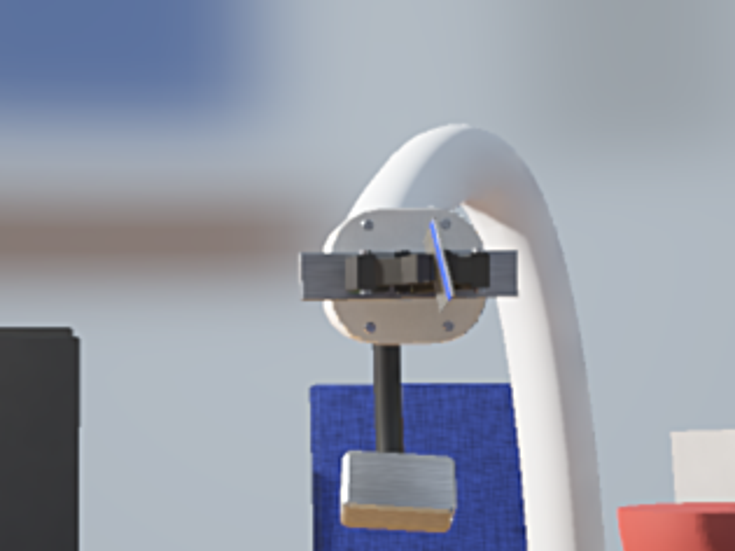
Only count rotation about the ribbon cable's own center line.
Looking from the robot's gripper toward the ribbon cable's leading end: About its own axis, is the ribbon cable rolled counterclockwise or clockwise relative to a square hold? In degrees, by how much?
Clockwise, 10.1°
